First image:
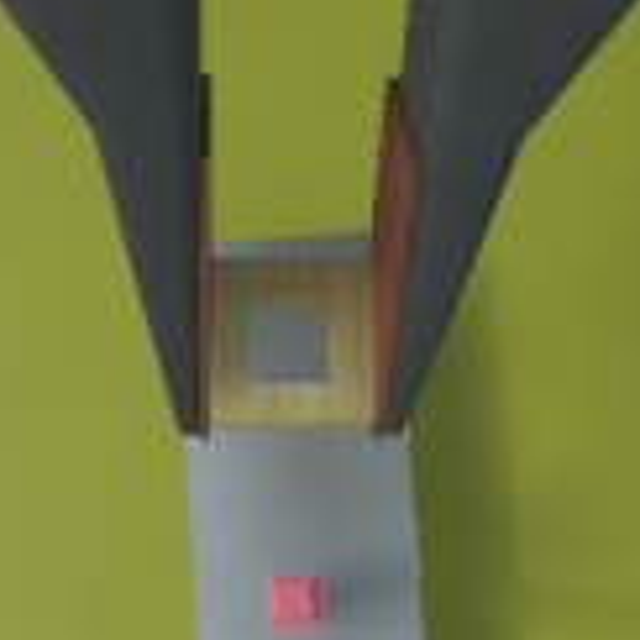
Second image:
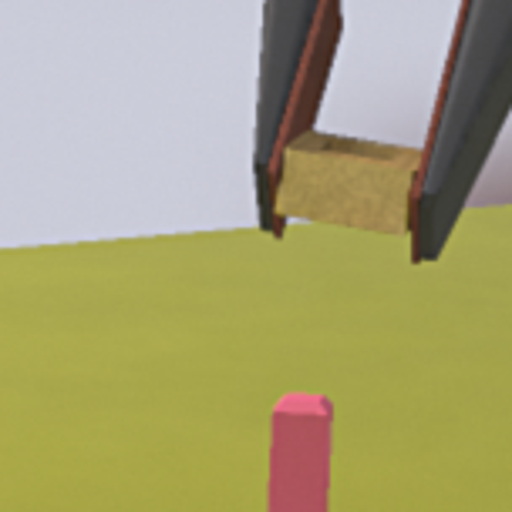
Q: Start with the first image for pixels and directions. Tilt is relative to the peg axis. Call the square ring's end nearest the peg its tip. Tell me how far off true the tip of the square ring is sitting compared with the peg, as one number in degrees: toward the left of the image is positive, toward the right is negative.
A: 6°
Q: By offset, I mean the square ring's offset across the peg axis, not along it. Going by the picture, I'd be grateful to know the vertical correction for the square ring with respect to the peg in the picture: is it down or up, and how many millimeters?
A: Down, 26.4 mm
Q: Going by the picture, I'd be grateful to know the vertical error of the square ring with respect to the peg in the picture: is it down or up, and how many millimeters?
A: Up, 26.4 mm
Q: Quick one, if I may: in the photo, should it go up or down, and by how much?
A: Down, 26.4 mm
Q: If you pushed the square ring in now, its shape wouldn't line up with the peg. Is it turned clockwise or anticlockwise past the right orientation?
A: It's turned clockwise past it.
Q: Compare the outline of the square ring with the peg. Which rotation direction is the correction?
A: Counterclockwise
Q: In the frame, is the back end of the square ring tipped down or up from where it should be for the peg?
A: down
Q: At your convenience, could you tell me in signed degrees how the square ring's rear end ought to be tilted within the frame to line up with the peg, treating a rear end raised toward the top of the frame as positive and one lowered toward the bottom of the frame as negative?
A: +3°
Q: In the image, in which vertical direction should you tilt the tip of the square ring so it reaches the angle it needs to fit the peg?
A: Down
